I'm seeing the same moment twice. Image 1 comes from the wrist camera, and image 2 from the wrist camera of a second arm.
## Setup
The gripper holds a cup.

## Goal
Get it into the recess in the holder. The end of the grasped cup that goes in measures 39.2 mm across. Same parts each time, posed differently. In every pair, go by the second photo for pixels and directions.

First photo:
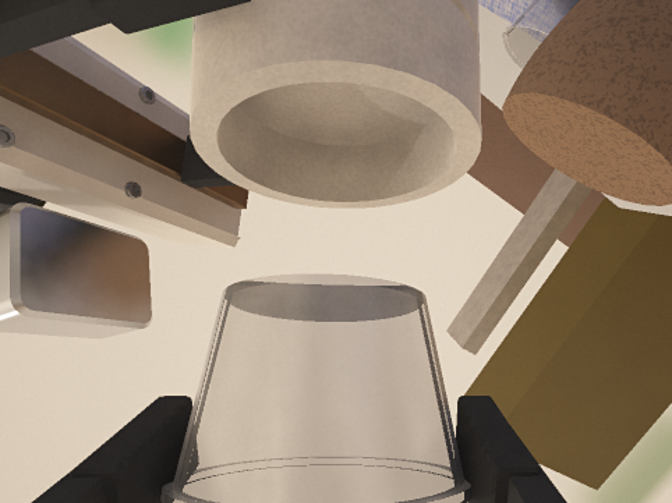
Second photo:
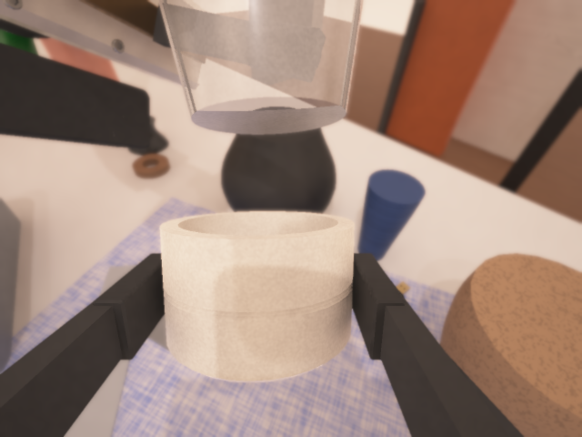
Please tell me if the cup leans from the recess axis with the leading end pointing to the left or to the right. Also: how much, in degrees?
Right, 3°
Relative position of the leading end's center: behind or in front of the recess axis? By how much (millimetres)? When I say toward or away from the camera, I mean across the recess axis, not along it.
In front, 5 mm
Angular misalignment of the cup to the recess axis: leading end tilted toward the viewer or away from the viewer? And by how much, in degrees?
Toward, 1°
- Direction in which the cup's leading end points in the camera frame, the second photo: [0.05, 0.99, 0.11]

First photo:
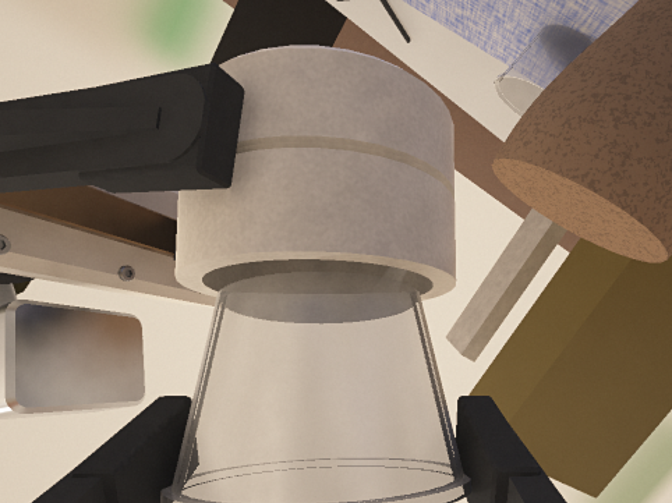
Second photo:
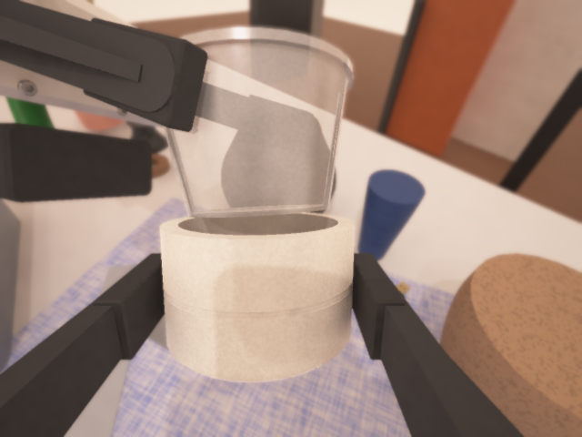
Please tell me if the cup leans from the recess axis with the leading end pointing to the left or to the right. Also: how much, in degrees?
Right, 3°
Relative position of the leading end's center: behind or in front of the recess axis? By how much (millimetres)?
0 mm
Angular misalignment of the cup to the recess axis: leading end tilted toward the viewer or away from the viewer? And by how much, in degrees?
Toward, 3°
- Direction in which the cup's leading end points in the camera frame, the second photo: [0.05, 1.00, 0.08]

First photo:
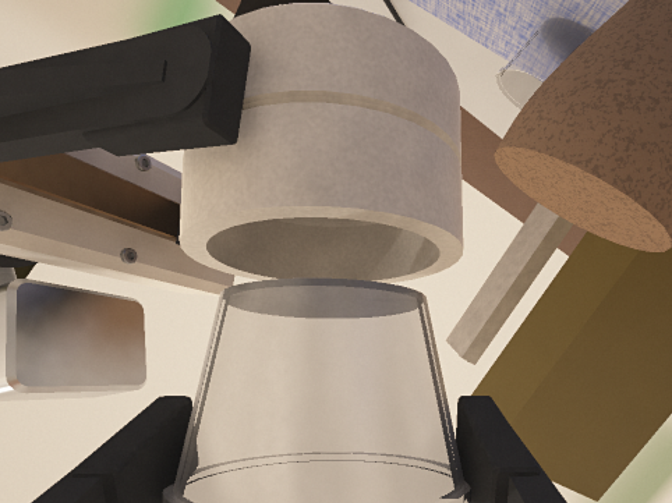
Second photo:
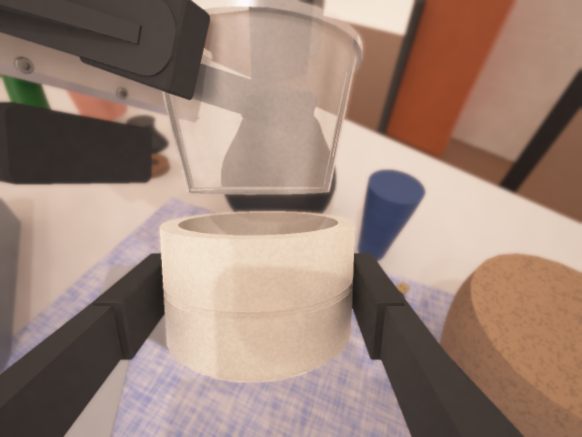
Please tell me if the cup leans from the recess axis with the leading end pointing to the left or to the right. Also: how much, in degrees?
0°
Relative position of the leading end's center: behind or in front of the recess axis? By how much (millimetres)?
0 mm
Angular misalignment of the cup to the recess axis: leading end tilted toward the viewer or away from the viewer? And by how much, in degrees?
0°
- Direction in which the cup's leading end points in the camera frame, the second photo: [0.00, 0.99, 0.13]

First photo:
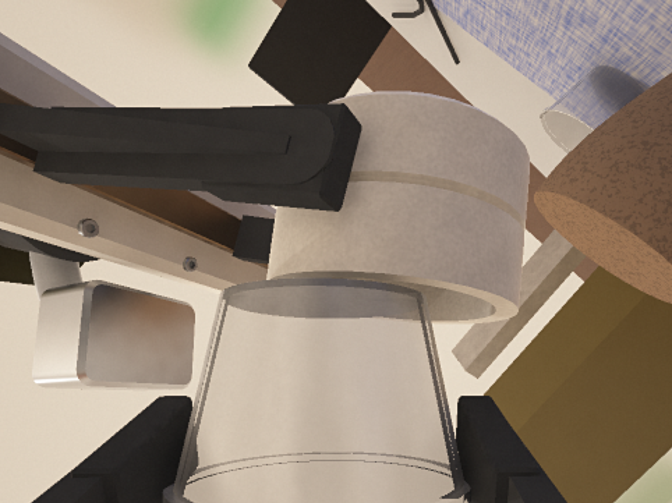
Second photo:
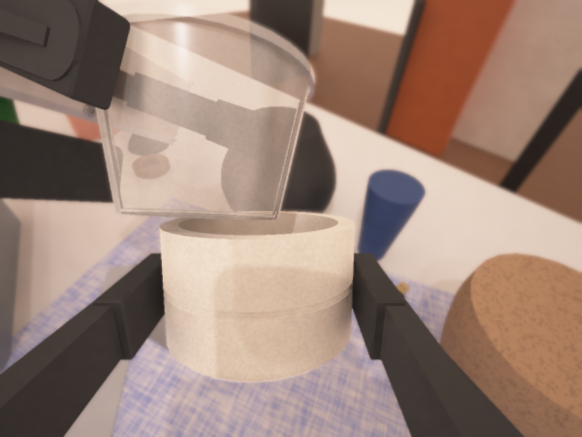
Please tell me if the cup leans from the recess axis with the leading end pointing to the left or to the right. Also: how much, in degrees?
Left, 4°
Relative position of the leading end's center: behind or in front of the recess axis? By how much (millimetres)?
In front, 5 mm
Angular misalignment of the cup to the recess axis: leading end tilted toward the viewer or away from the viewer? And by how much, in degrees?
Toward, 5°
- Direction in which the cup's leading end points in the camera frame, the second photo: [-0.05, 1.00, 0.03]

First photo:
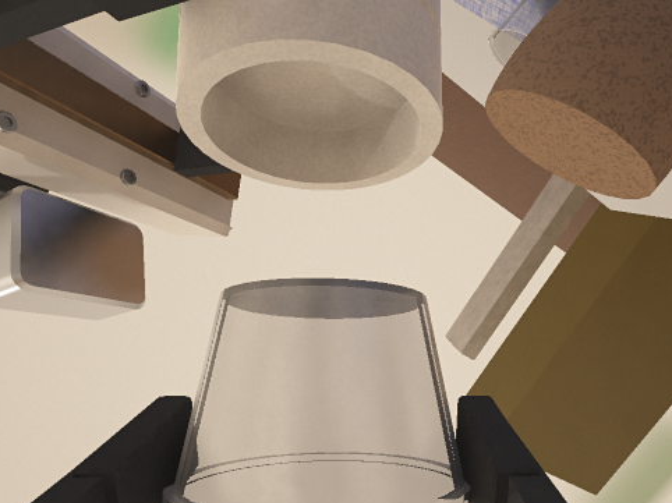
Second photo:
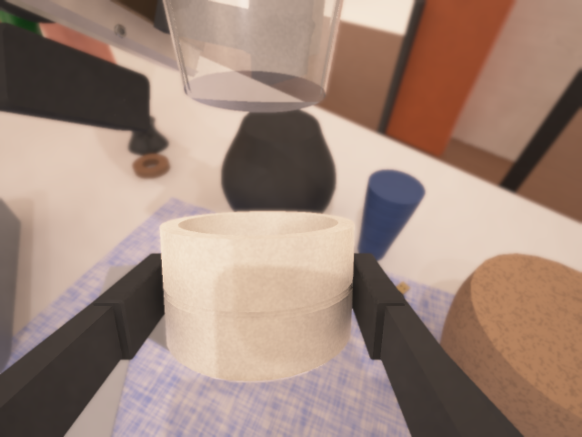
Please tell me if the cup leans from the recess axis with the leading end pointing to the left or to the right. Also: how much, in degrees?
0°
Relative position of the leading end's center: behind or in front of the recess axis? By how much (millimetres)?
Behind, 4 mm
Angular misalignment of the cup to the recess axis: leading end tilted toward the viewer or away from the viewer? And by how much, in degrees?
0°
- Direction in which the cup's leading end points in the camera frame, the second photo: [0.00, 0.99, 0.13]

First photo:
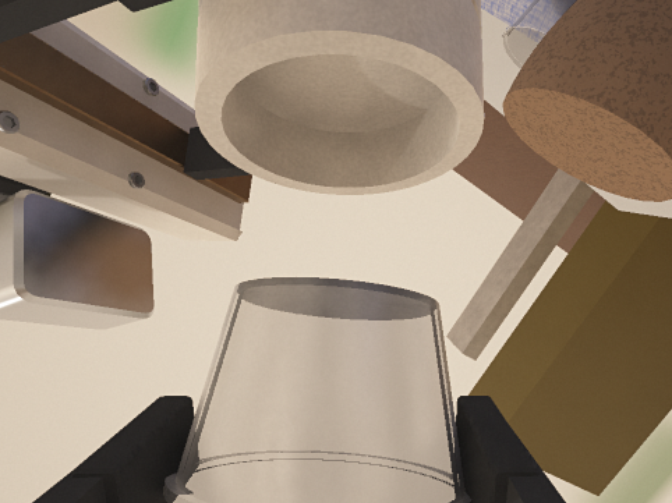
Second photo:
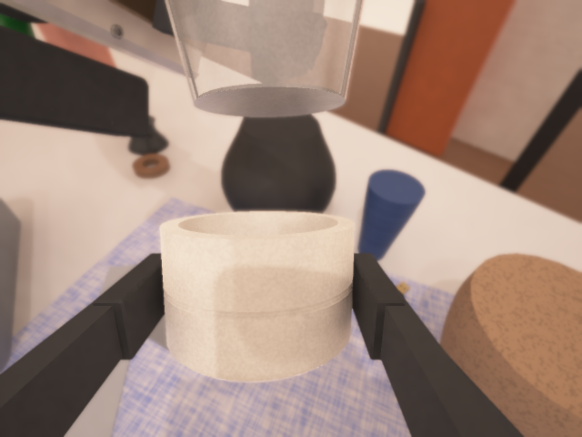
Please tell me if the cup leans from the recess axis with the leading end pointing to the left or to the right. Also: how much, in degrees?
Right, 2°
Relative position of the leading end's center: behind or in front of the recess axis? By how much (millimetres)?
In front, 3 mm
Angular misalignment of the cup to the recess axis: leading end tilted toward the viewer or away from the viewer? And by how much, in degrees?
Away, 3°
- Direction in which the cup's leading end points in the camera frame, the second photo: [0.03, 0.98, 0.19]
